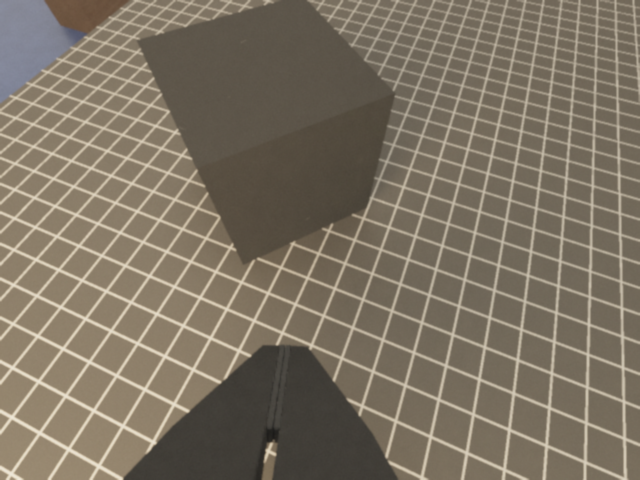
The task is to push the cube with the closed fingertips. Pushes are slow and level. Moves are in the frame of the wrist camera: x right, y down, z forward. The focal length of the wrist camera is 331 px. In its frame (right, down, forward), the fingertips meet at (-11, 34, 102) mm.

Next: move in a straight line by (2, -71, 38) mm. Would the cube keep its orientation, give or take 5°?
No.

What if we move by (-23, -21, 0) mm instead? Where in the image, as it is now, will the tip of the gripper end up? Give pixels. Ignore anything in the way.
(209, 282)
